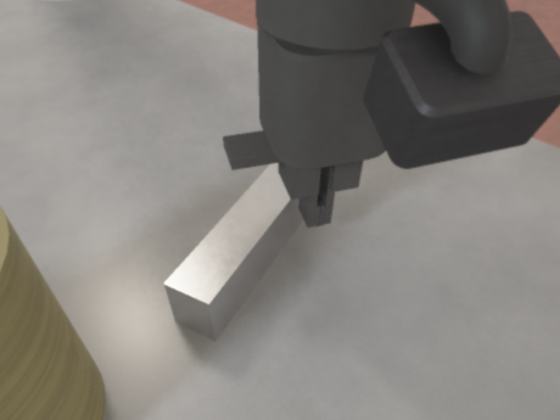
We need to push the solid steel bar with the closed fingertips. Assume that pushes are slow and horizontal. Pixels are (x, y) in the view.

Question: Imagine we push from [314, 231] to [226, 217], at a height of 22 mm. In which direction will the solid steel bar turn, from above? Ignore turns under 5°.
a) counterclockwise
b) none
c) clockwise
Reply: a
